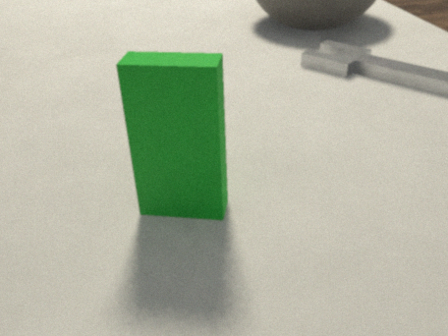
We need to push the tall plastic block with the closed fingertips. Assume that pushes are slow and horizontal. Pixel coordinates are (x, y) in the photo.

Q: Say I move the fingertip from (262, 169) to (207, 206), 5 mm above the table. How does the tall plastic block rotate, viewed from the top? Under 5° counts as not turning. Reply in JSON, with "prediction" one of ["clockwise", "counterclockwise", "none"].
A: {"prediction": "clockwise"}
